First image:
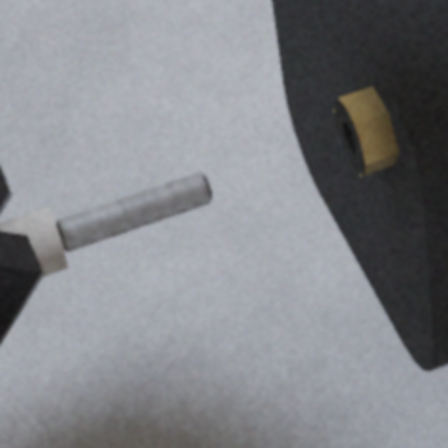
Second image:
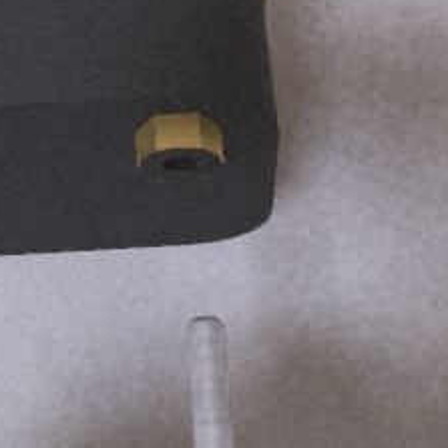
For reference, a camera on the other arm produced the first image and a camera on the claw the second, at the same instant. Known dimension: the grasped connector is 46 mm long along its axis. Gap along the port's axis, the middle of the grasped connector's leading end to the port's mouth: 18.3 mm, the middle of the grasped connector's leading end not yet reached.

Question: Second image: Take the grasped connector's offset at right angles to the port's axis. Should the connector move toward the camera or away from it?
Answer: away

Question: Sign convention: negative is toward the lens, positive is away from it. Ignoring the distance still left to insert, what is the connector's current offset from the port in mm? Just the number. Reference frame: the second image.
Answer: -1.5

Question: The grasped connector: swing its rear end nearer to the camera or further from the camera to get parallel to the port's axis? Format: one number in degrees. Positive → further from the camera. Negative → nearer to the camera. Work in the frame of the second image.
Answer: 0

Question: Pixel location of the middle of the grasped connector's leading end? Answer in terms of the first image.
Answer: (208, 186)

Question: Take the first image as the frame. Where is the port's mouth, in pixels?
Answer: (349, 137)

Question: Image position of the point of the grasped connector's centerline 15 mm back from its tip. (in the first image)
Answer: (83, 229)

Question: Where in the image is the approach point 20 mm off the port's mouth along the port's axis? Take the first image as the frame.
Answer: (191, 190)

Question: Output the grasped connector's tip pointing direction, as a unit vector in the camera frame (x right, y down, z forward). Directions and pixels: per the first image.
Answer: [0.89, -0.30, 0.35]

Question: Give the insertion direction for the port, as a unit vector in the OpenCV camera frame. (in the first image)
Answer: [0.89, -0.30, 0.35]

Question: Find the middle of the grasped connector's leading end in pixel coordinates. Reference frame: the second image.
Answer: (205, 319)

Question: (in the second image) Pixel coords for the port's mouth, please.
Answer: (180, 164)

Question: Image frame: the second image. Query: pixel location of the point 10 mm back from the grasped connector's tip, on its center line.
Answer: (212, 422)

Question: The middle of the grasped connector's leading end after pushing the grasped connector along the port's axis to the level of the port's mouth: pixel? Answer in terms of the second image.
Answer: (194, 158)

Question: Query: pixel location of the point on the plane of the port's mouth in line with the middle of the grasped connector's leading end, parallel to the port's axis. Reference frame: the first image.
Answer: (354, 137)
